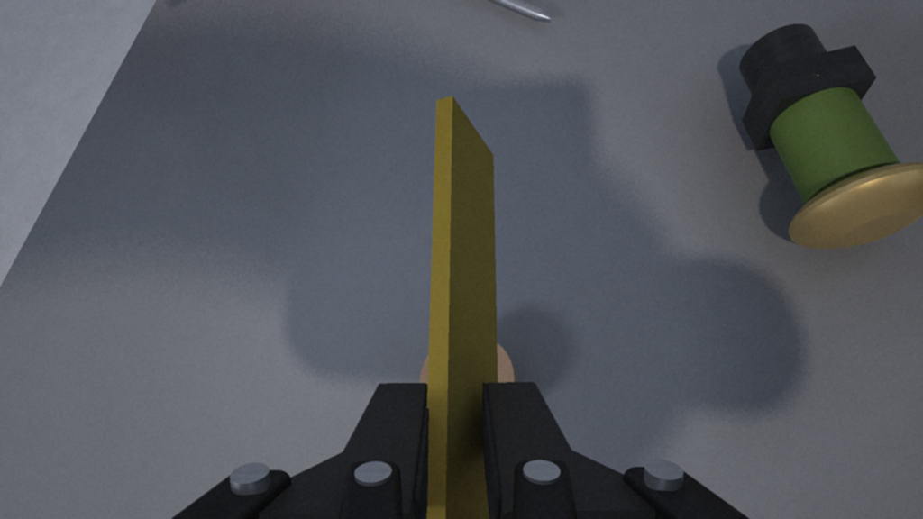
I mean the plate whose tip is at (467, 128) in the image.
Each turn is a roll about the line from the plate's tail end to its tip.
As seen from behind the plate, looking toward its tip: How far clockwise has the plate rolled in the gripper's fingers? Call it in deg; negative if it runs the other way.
-24
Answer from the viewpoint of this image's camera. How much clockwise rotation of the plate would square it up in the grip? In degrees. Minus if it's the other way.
24
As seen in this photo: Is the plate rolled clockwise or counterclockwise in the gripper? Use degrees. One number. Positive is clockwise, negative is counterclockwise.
-24
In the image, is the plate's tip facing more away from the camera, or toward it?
Away
